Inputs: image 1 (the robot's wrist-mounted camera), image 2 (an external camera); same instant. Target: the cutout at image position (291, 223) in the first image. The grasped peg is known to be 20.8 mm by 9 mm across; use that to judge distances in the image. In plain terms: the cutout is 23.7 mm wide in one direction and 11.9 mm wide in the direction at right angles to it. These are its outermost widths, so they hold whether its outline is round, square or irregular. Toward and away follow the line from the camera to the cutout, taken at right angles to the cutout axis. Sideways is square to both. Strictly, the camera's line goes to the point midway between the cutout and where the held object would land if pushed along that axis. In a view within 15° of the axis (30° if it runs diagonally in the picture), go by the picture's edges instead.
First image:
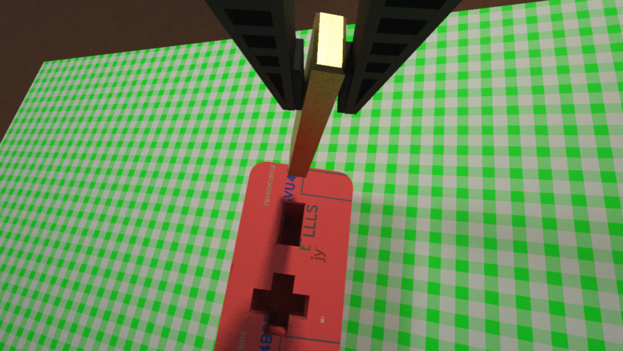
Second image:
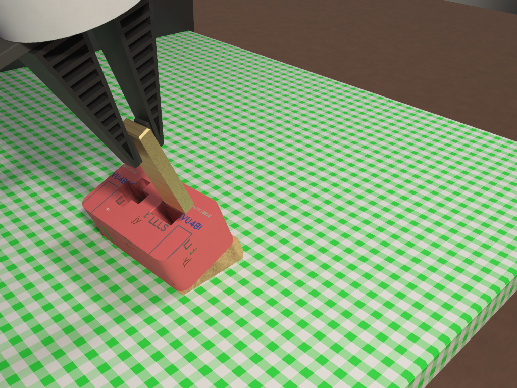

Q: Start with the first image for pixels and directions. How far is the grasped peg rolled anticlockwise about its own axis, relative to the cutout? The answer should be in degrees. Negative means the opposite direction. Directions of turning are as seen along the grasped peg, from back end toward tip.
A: 3

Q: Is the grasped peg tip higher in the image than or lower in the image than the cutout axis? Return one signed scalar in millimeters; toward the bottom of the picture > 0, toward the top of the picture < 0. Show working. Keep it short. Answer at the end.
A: Tip at x=298, y=158, cutout at x=291, y=223
Gap along the axis ≈ 26.0 mm
Pushed straight in, it lands at x=296, y=175
Its miss has a component of 48.6 px toward the top of the picture
Scale that way ≈ 1.7 px/mm
Offset = 48.6 / 1.7 = 28.6 mm
=> -28.6

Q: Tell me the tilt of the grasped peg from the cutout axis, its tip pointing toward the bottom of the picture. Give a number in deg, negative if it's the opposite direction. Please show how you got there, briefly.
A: Tip at x=298, y=158
50 mm back along its center line: x=314, y=99
If it were straight, that would be at x=302, y=105
The difference has a component of 6.4 px toward the top of the picture
At about 2.47 px/mm, that's 6.4 / 2.47 = 2.6 mm
Its back end leans asin(2.6 / 50) = 3° that way, so its tip points toward the bottom of the picture
=> 3

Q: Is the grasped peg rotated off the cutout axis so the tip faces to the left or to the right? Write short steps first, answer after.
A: Tip at x=298, y=158
50 mm back along its center line: x=314, y=99
If it were straight, that would be at x=302, y=105
The difference has a component of 12.0 px to the right
At about 2.84 px/mm, that's 12.0 / 2.84 = 4.2 mm
Its back end leans asin(4.2 / 50) = 5° that way, so its tip points to the left
=> left
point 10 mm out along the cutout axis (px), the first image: x=291, y=220
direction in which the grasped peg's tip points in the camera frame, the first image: [-0.15, 0.37, 0.92]
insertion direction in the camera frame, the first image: [-0.07, 0.32, 0.94]
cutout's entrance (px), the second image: x=165, y=212
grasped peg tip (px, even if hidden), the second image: x=179, y=204
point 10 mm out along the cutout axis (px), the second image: x=161, y=204
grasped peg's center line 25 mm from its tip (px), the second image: x=166, y=182
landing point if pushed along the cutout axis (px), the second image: x=192, y=227

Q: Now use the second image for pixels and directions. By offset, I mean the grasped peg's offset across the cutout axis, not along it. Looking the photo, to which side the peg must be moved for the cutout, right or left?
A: Left

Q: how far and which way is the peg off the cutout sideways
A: 11.5 mm right

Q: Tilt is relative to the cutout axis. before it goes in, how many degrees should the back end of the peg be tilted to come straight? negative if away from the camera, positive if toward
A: -5°
